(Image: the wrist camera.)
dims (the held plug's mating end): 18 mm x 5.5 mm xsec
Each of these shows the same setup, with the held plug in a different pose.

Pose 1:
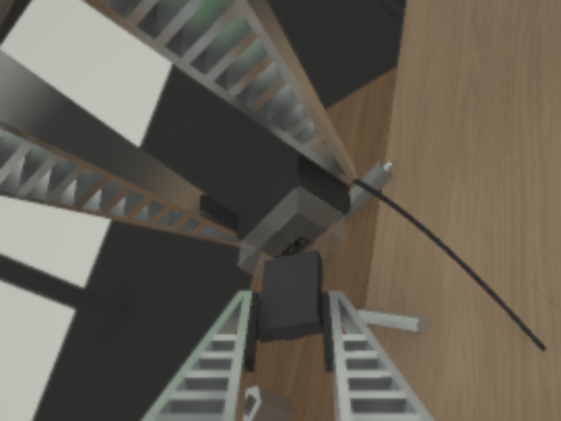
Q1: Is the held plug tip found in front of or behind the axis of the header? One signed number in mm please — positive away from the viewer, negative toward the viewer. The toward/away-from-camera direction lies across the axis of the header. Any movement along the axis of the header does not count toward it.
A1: -1.4
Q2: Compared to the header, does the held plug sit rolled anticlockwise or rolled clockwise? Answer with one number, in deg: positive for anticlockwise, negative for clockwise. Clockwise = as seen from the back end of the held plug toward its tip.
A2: -33
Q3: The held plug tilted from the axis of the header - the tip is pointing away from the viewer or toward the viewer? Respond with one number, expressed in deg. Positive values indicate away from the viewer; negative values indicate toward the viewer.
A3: 1
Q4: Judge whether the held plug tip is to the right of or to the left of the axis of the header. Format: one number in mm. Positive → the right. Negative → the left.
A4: 1.0
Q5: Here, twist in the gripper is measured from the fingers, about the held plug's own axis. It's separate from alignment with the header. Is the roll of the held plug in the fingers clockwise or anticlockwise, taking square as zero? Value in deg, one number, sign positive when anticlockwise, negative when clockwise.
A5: 18
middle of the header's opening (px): (290, 254)

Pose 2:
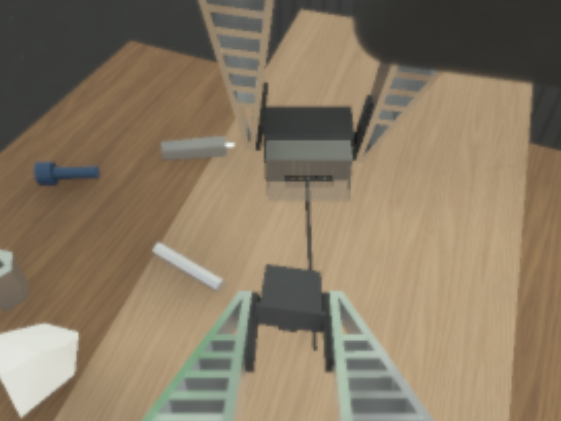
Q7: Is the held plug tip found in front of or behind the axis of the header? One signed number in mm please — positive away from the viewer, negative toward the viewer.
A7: -0.4
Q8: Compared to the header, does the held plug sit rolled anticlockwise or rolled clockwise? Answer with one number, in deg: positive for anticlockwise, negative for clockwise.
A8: -8
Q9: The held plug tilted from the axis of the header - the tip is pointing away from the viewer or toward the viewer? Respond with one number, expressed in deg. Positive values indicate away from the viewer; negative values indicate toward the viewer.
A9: 22
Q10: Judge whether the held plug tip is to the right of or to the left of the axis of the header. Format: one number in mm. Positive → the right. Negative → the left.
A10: -5.9
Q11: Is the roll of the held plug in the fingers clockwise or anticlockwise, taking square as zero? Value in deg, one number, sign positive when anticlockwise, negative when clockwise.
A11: -8
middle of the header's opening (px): (308, 181)

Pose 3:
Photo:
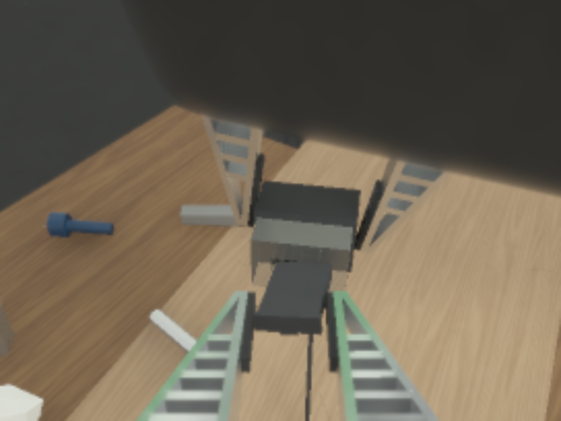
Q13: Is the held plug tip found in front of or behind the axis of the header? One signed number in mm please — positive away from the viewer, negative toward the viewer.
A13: -2.2
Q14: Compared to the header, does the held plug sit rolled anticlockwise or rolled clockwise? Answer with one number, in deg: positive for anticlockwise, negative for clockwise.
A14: 7
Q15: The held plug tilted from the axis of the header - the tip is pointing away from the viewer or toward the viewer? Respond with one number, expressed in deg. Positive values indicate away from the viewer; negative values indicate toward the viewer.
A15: 5
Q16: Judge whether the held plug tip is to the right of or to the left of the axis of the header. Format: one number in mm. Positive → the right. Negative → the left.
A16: 1.8
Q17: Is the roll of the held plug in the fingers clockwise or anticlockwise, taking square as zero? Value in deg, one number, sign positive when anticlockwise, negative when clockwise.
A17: 4
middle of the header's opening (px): (298, 268)

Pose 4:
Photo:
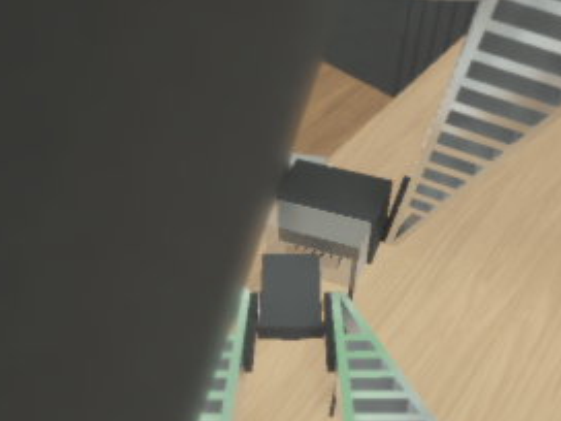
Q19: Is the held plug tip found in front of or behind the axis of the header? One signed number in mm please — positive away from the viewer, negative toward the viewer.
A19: -1.4
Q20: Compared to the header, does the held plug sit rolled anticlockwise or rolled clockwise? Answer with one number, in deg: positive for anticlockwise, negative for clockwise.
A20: 0
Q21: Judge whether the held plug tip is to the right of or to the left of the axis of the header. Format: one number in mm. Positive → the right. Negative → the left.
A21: -5.3
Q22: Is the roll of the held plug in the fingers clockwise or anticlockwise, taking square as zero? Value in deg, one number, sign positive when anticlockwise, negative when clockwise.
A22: 0
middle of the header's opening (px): (310, 257)

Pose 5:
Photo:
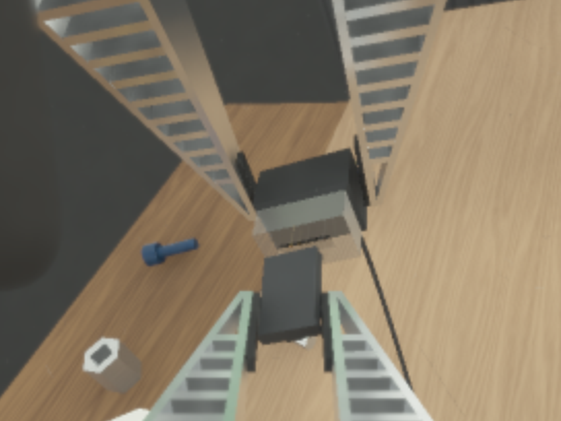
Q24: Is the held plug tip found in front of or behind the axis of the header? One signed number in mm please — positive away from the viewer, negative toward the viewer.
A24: -5.9
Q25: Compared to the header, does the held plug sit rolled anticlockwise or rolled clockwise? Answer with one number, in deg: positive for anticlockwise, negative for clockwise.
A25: 2
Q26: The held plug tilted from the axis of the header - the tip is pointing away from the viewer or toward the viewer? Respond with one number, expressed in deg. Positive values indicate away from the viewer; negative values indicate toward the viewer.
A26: -8
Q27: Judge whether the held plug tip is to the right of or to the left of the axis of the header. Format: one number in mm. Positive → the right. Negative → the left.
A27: -4.0
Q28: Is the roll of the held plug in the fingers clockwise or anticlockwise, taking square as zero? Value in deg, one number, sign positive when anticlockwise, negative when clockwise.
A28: 23
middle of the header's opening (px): (306, 246)

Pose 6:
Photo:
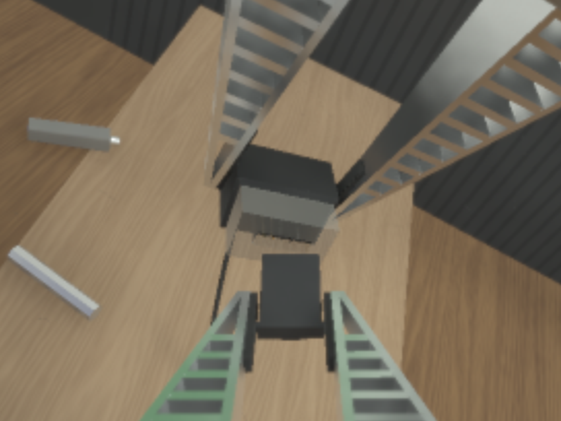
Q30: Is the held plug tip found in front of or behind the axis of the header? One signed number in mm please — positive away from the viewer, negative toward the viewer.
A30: 1.9
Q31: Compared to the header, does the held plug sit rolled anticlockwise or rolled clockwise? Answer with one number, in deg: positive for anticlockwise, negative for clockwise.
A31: 20
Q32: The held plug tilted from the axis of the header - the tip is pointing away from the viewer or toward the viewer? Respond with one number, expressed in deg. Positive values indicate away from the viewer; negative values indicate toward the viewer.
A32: -1
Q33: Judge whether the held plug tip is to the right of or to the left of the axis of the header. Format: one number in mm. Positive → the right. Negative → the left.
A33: 2.1
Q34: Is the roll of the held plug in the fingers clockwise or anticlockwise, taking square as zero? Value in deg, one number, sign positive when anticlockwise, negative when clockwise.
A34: 0
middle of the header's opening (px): (282, 243)

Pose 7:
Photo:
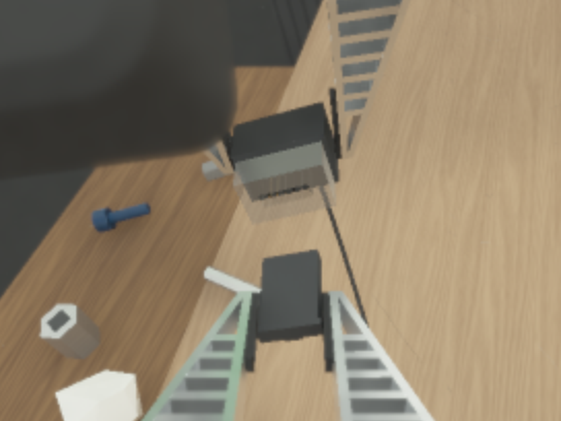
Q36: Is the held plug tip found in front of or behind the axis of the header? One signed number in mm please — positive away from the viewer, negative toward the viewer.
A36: -1.4
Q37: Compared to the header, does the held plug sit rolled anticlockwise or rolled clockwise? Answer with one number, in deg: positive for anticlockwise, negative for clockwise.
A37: -1
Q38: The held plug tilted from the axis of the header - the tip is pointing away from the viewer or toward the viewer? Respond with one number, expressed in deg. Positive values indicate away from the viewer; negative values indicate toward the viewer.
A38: -1
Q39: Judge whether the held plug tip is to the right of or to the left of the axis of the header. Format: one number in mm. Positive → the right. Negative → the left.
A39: 2.4
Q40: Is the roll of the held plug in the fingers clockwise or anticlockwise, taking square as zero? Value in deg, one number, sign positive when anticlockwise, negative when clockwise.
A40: 15
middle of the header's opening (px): (285, 196)

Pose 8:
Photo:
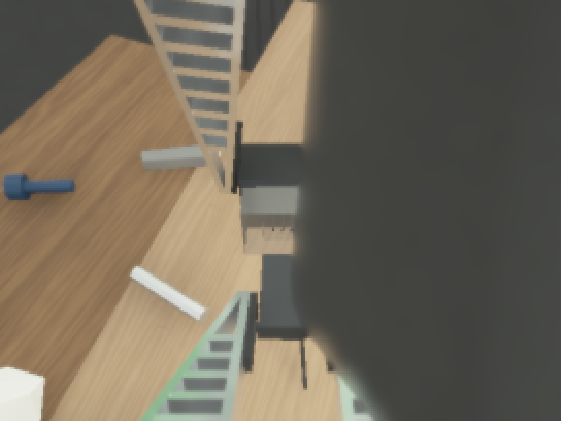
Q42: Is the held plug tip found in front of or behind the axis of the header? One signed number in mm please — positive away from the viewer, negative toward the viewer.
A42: 0.0
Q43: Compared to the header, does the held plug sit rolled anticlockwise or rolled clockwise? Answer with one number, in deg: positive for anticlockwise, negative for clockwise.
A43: 0
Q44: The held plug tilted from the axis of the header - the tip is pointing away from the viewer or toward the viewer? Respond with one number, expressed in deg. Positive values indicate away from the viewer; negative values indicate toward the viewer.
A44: 0
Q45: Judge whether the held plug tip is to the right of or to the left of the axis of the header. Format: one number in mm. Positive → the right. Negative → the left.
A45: 0.0
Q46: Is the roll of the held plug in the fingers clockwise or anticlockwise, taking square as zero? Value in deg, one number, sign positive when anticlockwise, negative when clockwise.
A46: 0
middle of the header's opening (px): (291, 234)
